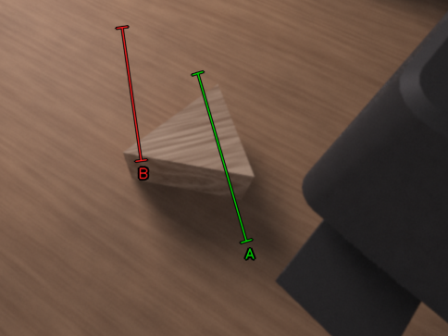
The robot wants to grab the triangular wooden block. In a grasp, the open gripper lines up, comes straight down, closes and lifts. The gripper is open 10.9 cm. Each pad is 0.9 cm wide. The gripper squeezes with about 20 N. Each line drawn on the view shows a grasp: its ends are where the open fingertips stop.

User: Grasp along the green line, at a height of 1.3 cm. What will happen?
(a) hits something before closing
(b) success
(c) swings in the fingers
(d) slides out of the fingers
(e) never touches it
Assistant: b
